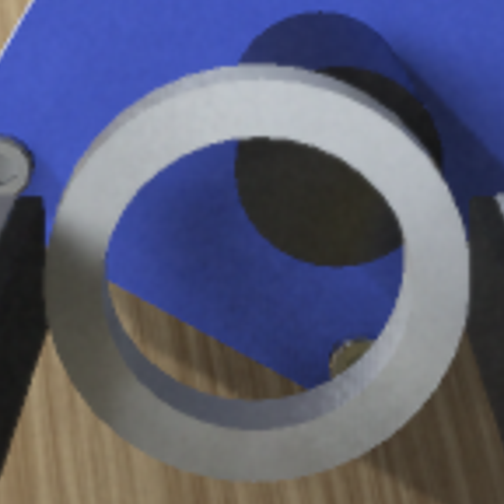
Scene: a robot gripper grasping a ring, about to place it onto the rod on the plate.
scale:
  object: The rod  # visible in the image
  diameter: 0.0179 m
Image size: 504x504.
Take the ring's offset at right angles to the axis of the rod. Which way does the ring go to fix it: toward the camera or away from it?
Toward the camera, 4.7 mm.

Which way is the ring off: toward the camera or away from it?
Away from the camera, 4.7 mm.

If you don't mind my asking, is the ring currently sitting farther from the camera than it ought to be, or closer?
farther

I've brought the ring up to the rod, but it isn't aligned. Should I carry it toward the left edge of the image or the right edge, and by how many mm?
The right edge, 8.3 mm

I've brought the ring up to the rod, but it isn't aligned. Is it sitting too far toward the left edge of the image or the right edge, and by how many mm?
The left edge, 8.3 mm
